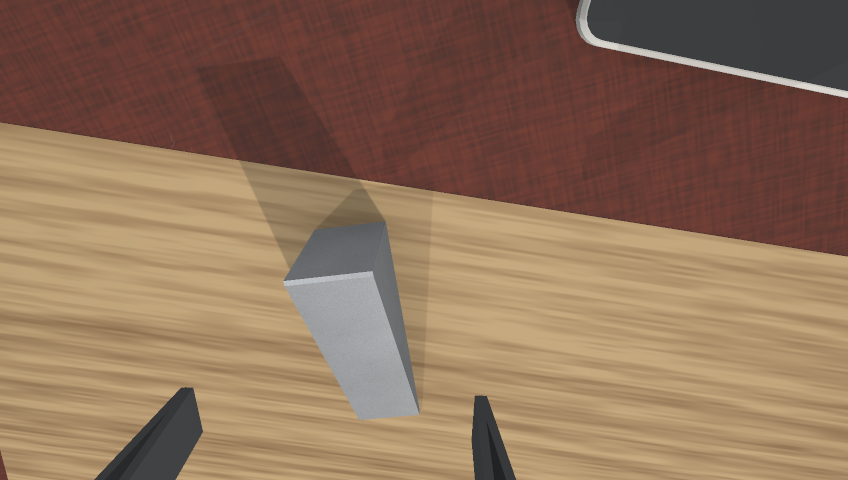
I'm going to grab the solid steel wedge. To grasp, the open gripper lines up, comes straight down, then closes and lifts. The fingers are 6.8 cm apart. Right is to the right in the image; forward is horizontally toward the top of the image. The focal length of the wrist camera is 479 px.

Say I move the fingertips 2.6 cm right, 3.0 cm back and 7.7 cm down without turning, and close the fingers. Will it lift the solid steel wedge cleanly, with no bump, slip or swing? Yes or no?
No
